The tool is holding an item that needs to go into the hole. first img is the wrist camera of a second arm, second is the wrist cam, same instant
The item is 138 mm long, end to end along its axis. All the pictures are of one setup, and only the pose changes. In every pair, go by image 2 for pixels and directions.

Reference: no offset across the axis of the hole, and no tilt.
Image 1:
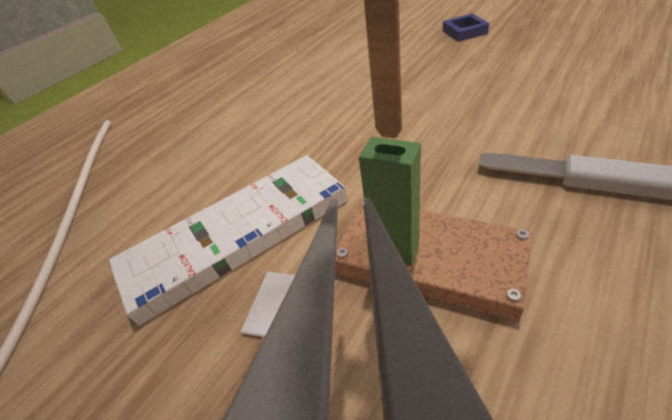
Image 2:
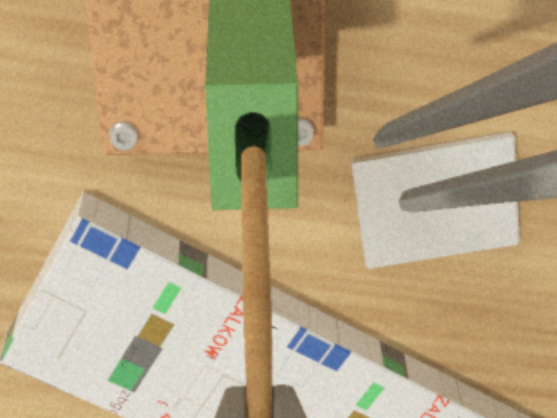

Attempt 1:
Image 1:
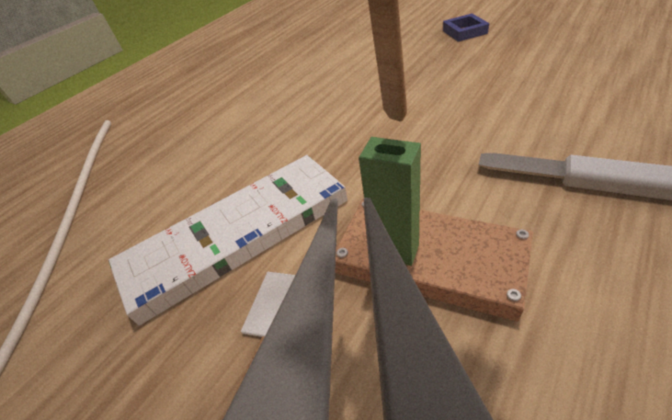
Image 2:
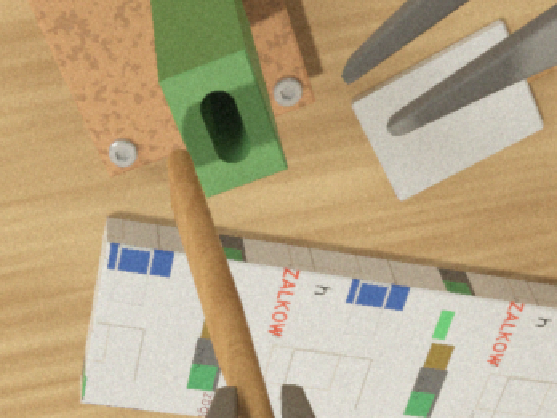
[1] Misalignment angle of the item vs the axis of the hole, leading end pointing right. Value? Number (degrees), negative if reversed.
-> -5

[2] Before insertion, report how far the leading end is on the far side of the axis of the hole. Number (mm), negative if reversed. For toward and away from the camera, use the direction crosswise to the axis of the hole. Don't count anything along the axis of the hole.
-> 2

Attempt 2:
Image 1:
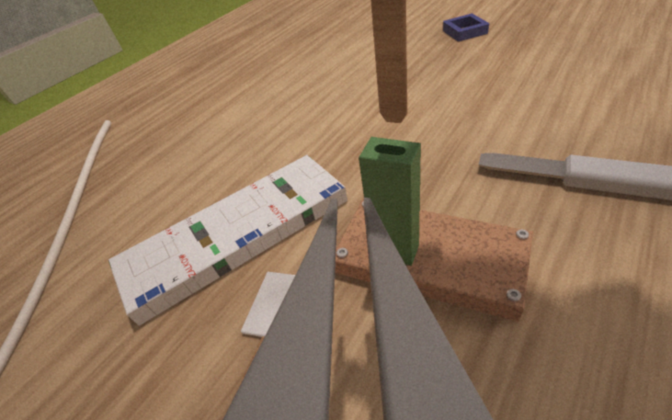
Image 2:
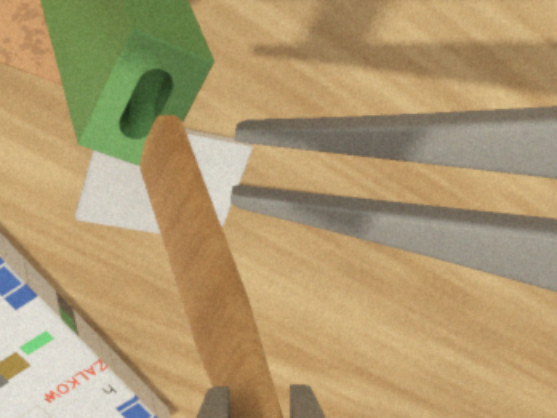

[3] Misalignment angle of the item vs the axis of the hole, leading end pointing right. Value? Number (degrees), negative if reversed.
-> 0

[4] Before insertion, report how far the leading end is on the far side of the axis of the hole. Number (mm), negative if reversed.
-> -2

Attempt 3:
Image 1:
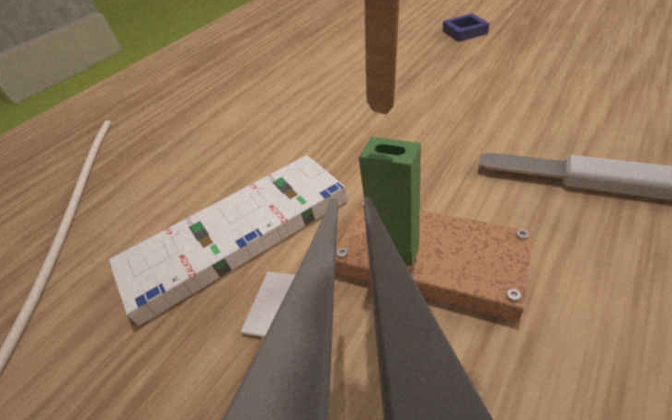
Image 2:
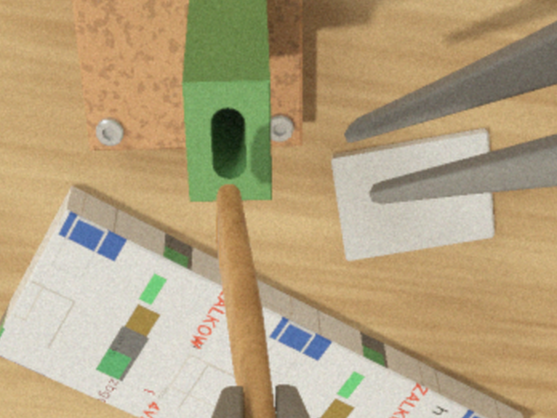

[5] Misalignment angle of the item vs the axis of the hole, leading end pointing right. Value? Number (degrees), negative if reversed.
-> -4

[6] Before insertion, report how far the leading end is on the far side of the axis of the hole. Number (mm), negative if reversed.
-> 3

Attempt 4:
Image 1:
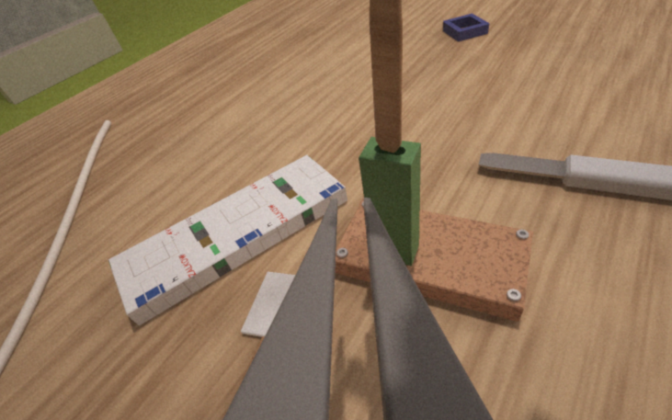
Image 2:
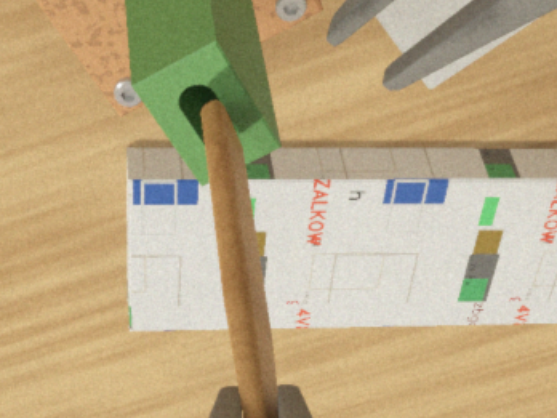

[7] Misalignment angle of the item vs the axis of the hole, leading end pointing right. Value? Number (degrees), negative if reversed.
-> 0

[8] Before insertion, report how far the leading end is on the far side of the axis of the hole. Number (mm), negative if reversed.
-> -1

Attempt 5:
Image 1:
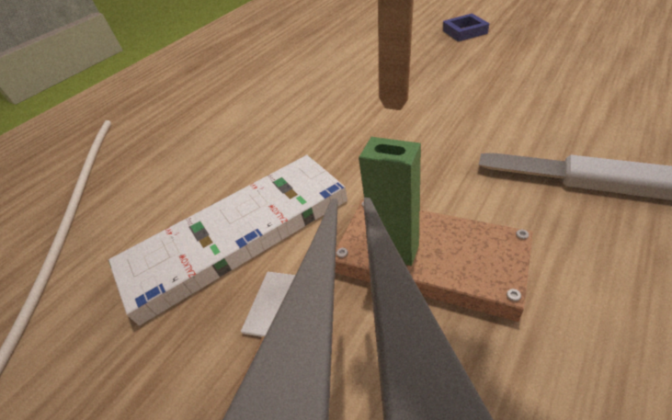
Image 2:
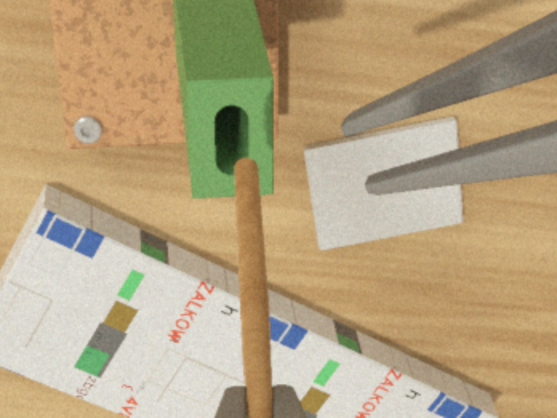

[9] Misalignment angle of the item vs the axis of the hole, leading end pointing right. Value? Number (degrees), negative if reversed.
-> 3

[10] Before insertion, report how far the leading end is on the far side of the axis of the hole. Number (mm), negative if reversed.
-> -2
